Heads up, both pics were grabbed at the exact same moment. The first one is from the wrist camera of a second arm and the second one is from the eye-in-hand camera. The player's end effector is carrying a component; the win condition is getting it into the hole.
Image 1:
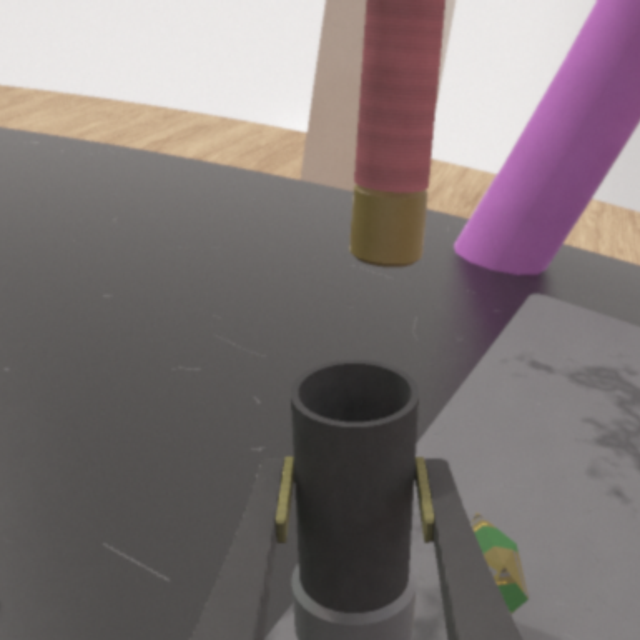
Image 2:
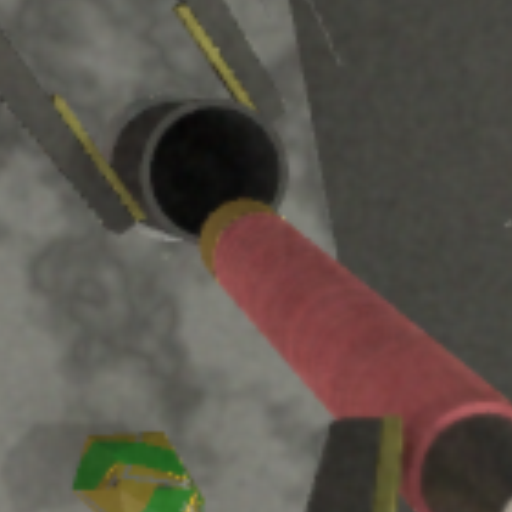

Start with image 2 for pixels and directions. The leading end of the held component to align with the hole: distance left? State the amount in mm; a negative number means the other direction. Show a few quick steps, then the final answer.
Leading end at (242, 242), hole at (215, 172)
Gap along the axis ≈ 20.8 mm
Pushed straight in, it lands at (217, 234)
Its miss has a component of 2.0 px right
Scale that way ≈ 6.89 px/mm
Offset = 2.0 / 6.89 = 0.3 mm
Answer: 0.3
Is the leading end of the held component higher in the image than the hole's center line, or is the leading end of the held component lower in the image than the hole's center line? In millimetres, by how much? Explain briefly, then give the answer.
Leading end at (242, 242), hole at (215, 172)
Gap along the axis ≈ 20.8 mm
Pushed straight in, it lands at (217, 234)
Its miss has a component of 61.9 px down in the image
Scale that way ≈ 6.98 px/mm
Offset = 61.9 / 6.98 = 8.9 mm
Answer: lower, 8.9 mm
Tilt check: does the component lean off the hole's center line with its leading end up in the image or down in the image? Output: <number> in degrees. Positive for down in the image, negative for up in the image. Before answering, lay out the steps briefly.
Leading end at (242, 242)
50 mm back along its center line: (322, 320)
If it were straight, that would be at (321, 269)
The difference has a component of 51.2 px down in the image
At about 9.23 px/mm, that's 51.2 / 9.23 = 5.5 mm
Its back end leans asin(5.5 / 50) = 6° that way, so its leading end points up in the image
Answer: -6
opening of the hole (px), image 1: (354, 391)
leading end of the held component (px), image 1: (385, 258)
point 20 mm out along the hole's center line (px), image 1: (355, 281)
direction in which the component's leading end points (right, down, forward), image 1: [-0.06, 0.86, 0.50]
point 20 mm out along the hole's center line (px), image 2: (238, 175)
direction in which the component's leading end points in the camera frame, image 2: [-0.25, -0.23, 0.94]
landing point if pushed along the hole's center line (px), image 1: (383, 369)
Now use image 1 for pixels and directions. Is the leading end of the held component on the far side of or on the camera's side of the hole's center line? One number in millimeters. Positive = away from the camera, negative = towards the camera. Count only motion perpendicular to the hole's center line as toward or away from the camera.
7.5
